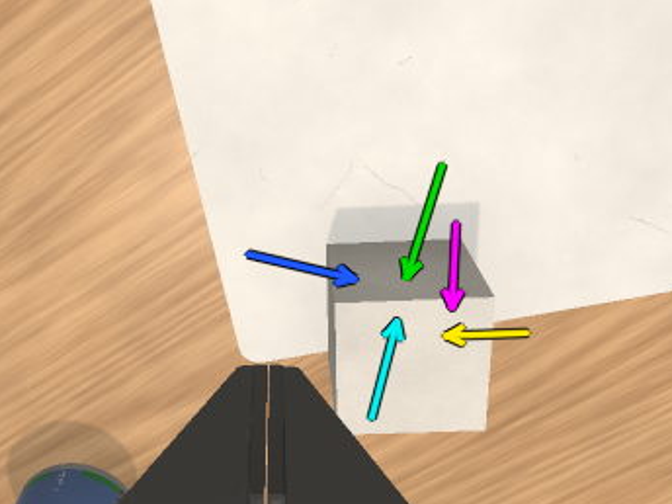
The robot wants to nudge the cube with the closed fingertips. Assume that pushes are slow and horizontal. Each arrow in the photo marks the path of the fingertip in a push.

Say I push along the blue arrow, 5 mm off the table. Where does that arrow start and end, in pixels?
From (248, 254) to (354, 278)

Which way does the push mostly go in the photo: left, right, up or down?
right

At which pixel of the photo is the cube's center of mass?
(401, 332)

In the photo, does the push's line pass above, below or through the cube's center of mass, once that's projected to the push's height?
Above it

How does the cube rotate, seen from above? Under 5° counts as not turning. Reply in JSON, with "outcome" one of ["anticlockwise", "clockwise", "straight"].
{"outcome": "clockwise"}
